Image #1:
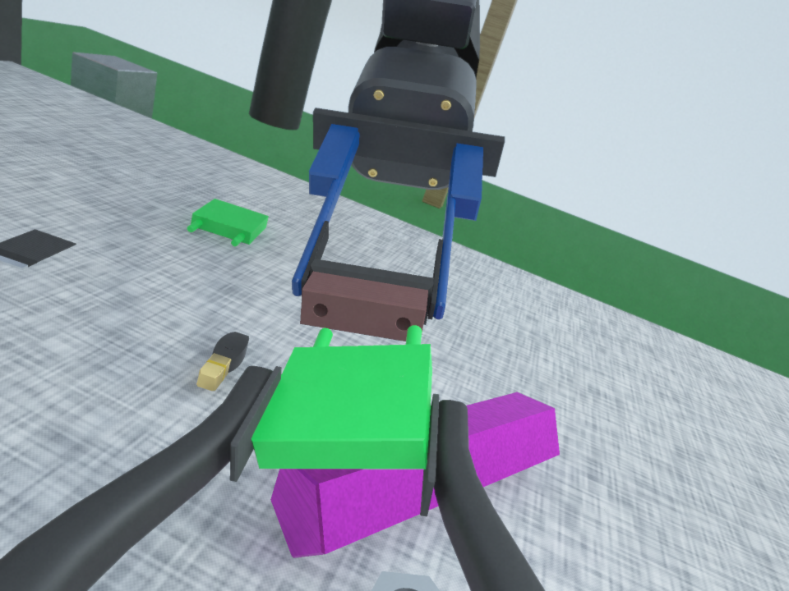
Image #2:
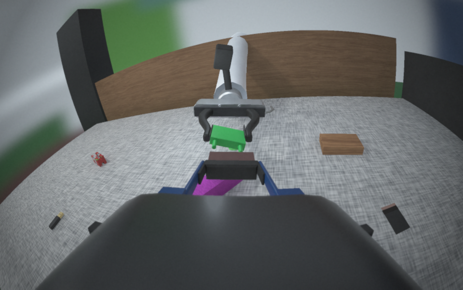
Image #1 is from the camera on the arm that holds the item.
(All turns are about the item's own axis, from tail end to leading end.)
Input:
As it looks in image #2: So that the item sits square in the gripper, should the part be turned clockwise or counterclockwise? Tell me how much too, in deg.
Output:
Counterclockwise, 12.4°
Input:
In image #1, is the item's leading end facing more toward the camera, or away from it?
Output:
Away
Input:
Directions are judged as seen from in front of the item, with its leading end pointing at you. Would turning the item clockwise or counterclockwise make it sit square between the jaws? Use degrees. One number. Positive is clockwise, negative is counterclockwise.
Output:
-12.4
